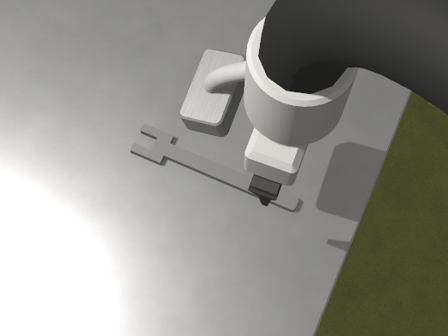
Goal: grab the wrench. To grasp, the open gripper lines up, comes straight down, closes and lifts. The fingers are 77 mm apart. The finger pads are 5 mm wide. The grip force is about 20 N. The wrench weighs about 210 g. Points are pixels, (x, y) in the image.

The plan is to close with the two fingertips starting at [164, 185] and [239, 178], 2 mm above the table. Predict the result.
A finger hits the wrench on the way in.
